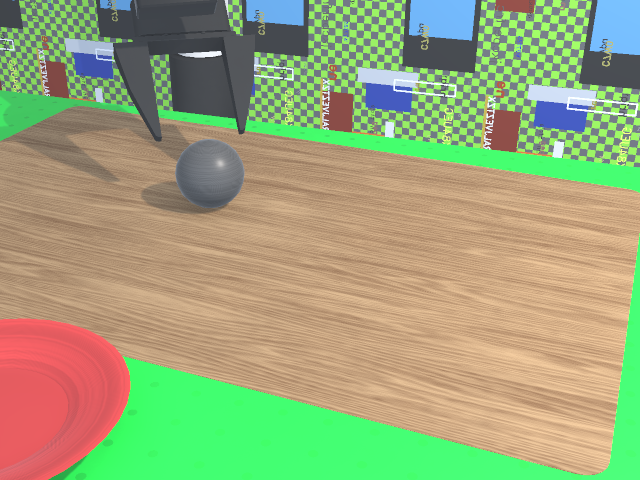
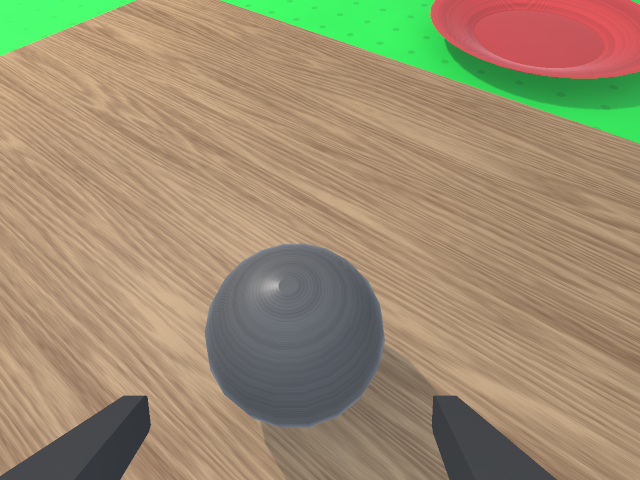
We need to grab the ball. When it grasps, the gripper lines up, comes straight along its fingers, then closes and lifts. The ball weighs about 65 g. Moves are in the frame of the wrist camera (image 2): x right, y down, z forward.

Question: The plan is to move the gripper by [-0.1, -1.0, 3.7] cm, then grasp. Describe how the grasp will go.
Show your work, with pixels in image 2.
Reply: Open fingertips: [192, 335] and [396, 334]
Their height above the table: 2.9 cm
Way in: clear.
The fingers overlap it by 2.8 cm from their tips.
Width at the pads: 5.8 cm
Once gripped, the pads press on it head-on.
Weight: about 65 g
Center of mass: [295, 331]
The pads can hold that.
Answer: It's held firmly, and lifts cleanly.

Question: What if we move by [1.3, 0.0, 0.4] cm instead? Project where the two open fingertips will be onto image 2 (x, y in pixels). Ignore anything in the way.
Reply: [206, 403] and [479, 403]
